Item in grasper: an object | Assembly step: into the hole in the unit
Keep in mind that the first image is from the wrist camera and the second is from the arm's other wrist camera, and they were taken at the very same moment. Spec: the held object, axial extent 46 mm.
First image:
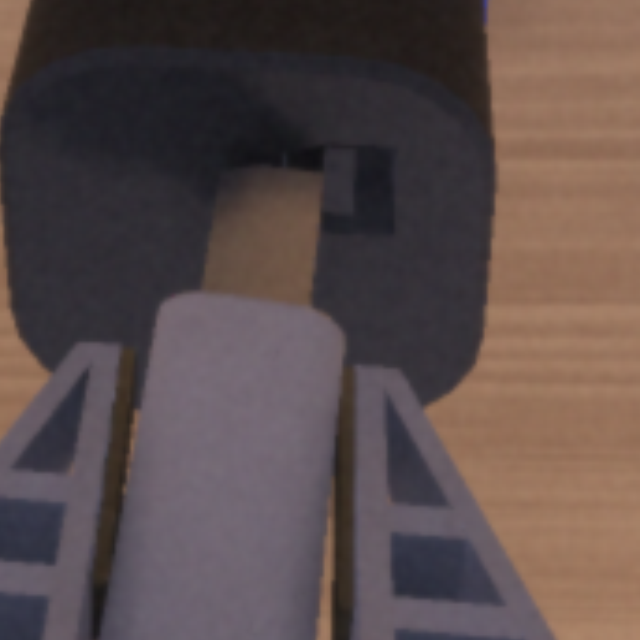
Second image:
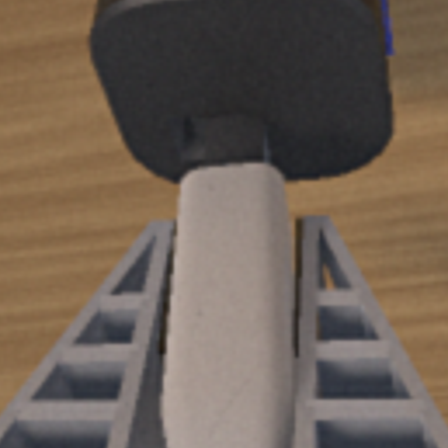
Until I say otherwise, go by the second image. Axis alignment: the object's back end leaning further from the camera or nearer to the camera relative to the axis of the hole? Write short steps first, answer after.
Tip at [238, 138]
30 mm back along its center line: [234, 344]
If it were straight, that would be at [226, 377]
The difference has a component of 27.9 px nearer to the camera
At about 5.08 px/mm, that's 27.9 / 5.08 = 5.5 mm
Its back end leans asin(5.5 / 30) = 11° that way, so its tip points further from the camera
=> Nearer
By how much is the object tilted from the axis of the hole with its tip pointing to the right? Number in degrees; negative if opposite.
-1
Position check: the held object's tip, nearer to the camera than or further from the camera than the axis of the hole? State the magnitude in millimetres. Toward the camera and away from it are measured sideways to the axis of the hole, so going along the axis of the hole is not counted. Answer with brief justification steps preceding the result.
The second image: tip at [238, 138], hole at [203, 137]
The first image: tip at [271, 196], hole at [338, 189]
Let g be the gap along the axis, d the offset away from the second image's camera, and s the offset to the right in the second image
s ≈ 4.7 mm
In the second image it looks -0.2 mm out along the axis: 0.79 g + 0.61 d - 0.01 s = -0.2
In the first image it looks 0.7 mm out along the axis: 0.72 g - 0.67 d - 0.17 s = 0.7
Solving: g = 0.8 mm, d = -1.3 mm
=> Nearer, 1.3 mm
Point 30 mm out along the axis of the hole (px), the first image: [327, 586]
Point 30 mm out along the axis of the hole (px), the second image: [182, 372]
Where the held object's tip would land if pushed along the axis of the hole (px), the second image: [238, 133]
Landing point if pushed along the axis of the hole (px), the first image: [271, 187]
